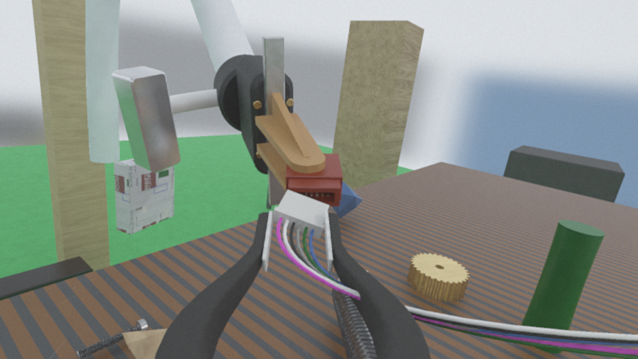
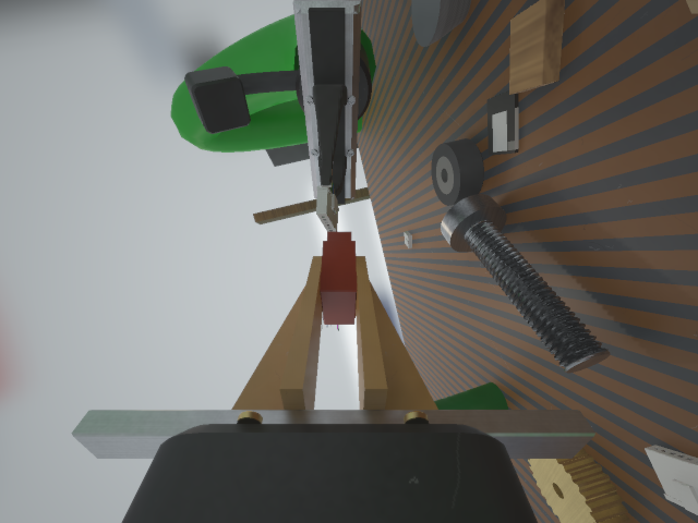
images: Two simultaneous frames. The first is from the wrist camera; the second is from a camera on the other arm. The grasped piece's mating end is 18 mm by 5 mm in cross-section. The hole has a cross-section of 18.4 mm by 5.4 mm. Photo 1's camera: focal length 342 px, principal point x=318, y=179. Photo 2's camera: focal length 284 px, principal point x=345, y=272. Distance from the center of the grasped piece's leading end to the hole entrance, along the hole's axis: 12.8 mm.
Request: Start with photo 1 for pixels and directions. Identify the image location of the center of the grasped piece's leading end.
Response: x=307, y=201
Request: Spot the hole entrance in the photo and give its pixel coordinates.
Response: x=314, y=197
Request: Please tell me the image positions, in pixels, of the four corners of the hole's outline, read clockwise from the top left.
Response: x=293, y=192, x=335, y=192, x=334, y=202, x=293, y=202
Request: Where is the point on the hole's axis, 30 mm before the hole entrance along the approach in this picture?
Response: x=316, y=241
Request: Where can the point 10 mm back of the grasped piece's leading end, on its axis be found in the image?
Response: x=300, y=216
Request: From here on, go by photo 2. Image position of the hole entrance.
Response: x=339, y=248
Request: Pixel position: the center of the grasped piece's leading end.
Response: x=327, y=224
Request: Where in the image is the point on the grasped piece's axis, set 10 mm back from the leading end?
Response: x=328, y=206
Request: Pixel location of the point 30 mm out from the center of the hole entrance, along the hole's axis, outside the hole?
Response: x=340, y=206
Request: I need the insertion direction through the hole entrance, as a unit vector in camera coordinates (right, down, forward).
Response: [0.00, 0.80, -0.60]
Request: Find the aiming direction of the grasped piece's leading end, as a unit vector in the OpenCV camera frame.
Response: [-0.01, 0.92, -0.38]
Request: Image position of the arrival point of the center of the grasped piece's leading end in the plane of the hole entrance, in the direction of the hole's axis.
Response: x=326, y=243
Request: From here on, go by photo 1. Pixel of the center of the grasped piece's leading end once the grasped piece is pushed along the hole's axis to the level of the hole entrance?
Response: x=306, y=185
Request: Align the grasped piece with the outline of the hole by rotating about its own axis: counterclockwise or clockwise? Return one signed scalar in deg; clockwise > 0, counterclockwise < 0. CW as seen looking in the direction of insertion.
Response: -14.4
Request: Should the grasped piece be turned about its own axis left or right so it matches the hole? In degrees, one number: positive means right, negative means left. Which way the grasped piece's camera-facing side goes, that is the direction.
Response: -14.4
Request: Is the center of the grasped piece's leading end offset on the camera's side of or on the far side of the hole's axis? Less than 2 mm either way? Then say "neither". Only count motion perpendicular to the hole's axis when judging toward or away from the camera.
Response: Camera's side
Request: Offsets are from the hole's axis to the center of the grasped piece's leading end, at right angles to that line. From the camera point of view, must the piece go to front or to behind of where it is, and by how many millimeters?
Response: To behind, 6.3 mm
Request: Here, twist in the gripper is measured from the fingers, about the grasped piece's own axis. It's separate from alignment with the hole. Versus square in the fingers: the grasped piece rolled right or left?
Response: Right
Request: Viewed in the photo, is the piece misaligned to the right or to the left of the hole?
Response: Left
